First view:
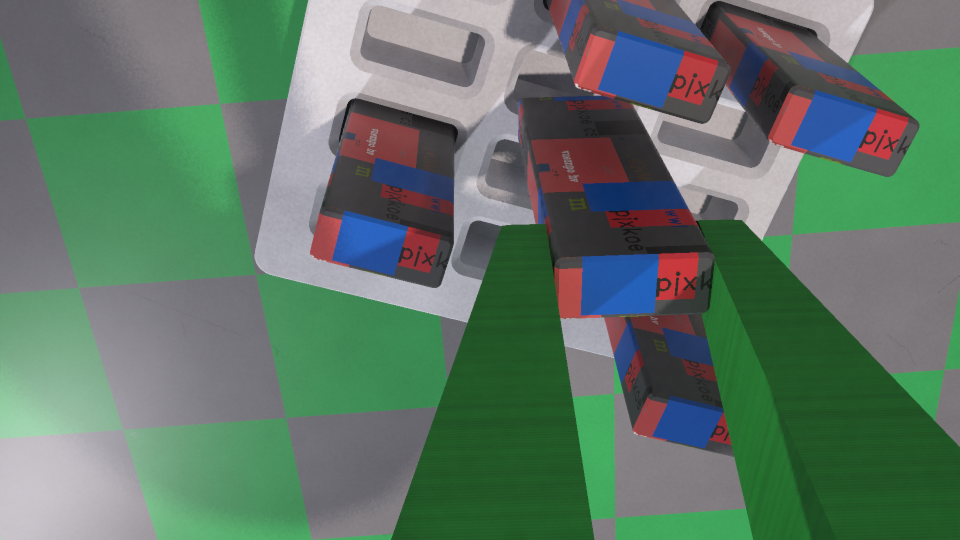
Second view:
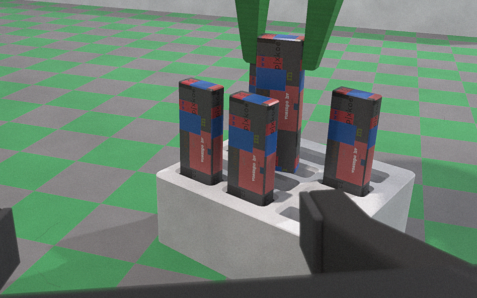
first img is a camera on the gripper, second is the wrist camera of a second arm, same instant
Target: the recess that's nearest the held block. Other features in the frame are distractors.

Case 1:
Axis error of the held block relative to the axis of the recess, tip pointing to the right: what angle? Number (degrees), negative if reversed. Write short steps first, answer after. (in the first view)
Tip at (573, 119)
50 mm back along its center line: (610, 223)
If it were straight, that would be at (605, 223)
The difference has a component of 5.4 px to the right
At about 6.1 px/mm, that's 5.4 / 6.1 = 0.9 mm
Its back end leans asin(0.9 / 50) = 1° that way, so its tip points to the left
=> -1
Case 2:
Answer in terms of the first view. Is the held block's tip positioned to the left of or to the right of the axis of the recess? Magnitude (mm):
1.9 mm left
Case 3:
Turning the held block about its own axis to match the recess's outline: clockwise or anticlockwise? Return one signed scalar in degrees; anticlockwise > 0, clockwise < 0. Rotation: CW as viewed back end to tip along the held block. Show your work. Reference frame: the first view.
Across its tip, its midline runs from (520, 120) to (625, 117)
Matched to the recess, that would run from (523, 105) to (622, 132)
So it's rolled about 18° anticlockwise
=> -18
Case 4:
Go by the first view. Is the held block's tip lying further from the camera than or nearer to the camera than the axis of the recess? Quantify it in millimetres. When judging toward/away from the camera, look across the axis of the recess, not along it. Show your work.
The first view: tip at (573, 119), recess at (574, 93)
The second view: tip at (276, 167), recess at (272, 179)
Let g be the gap along the axis, d the offset away from the first view's camera, and s the offset to the right in the first view
s ≈ -1.9 mm
In the first view it looks 5.0 mm out along the axis: 0.33 g + 0.94 d + 0.01 s = 5.0
In the second view it looks 6.7 mm out along the axis: 0.89 g + 0.45 d - 0.03 s = 6.7
Solving: g = 5.8 mm, d = 3.3 mm
=> 3.3 mm further
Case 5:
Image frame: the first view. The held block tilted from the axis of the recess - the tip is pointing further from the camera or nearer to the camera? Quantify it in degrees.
0°
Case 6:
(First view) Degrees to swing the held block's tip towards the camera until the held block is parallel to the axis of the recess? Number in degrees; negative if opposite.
0
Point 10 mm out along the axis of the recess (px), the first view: (579, 108)
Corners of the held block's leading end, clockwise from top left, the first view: (520, 99), (626, 96), (624, 138), (520, 141)
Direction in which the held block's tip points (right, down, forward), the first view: [-0.05, -0.48, 0.88]
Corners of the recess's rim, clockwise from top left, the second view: (247, 176), (260, 169), (297, 182), (285, 190)
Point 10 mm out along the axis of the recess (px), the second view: (273, 162)
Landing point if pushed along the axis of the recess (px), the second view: (275, 176)
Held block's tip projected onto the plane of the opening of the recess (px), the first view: (570, 110)
